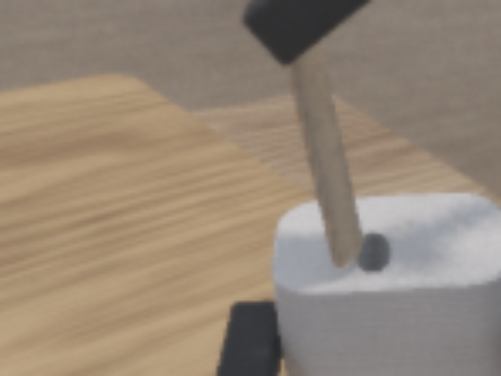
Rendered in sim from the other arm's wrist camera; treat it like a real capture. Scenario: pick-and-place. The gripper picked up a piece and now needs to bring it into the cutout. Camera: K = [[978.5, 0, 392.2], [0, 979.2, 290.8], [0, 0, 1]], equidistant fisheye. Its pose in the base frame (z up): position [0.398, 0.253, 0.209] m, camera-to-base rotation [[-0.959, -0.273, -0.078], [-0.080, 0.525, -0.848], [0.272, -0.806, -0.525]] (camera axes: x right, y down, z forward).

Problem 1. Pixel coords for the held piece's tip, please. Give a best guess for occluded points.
(349, 254)
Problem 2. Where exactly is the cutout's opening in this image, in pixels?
(373, 252)
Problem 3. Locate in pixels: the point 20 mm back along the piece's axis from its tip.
(322, 137)
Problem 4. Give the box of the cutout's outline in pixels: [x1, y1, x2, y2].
[355, 232, 391, 273]
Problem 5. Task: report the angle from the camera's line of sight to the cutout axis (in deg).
59
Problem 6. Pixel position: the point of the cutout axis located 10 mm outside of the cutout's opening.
(369, 196)
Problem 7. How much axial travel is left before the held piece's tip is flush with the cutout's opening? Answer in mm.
1.1 mm
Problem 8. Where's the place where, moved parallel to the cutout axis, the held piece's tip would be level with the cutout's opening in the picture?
(349, 260)
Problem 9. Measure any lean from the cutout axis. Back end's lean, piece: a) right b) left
b
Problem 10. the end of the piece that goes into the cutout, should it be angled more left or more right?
left
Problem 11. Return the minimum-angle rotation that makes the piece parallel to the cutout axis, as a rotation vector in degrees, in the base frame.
[-2, -8, 1]
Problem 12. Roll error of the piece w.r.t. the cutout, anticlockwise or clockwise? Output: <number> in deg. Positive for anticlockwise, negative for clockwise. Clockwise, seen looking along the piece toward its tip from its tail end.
-14
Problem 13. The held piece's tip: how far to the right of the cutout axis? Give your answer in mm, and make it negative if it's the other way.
-3.8
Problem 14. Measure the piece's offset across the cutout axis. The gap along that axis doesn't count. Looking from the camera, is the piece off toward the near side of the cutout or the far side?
Near side
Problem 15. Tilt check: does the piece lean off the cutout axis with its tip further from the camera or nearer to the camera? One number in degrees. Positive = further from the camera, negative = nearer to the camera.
-4
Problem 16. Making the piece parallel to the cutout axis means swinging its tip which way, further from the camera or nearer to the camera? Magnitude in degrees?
4 degrees further
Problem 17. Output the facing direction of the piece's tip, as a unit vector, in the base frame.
[-0.44, 0.01, -0.90]
